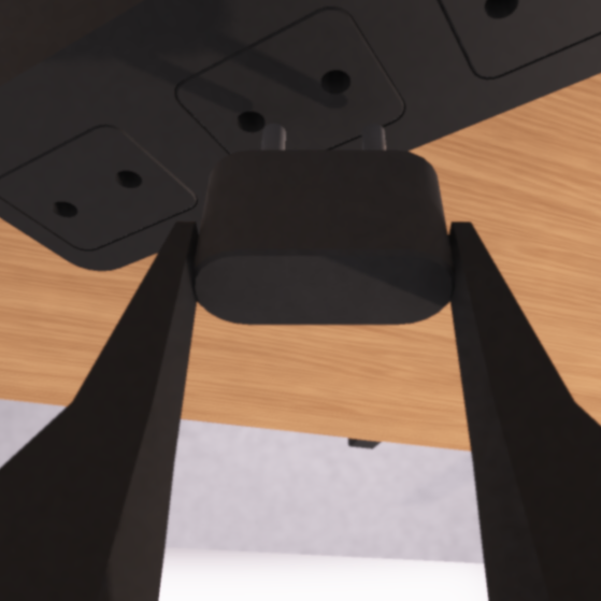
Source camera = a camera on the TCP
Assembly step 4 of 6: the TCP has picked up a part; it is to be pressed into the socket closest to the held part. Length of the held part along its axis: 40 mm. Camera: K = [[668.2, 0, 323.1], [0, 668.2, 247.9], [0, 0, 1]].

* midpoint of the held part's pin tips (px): (323, 131)
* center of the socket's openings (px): (292, 102)
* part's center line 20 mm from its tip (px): (323, 201)
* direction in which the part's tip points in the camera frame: [0.00, -0.73, 0.68]
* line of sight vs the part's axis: 37°
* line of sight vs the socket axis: 41°
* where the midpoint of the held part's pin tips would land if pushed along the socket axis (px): (323, 118)
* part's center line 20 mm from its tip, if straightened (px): (327, 210)
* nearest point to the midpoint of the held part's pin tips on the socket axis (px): (292, 115)
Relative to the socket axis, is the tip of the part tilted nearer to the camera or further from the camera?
further
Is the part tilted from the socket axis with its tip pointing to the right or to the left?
right
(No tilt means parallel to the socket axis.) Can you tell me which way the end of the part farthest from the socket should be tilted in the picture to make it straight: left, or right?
Right
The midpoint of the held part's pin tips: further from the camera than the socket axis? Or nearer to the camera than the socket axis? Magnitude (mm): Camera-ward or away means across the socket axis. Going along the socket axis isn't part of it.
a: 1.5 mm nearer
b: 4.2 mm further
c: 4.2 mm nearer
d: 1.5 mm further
b
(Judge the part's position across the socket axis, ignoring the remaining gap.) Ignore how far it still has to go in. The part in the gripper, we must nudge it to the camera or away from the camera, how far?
To the camera, 4.2 mm.
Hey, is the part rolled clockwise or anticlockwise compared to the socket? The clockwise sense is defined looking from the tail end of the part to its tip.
clockwise
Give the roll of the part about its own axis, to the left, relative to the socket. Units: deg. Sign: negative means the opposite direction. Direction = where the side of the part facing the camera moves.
-30
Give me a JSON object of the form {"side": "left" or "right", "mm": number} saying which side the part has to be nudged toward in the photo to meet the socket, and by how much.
{"side": "left", "mm": 5.9}
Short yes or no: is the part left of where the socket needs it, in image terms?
No
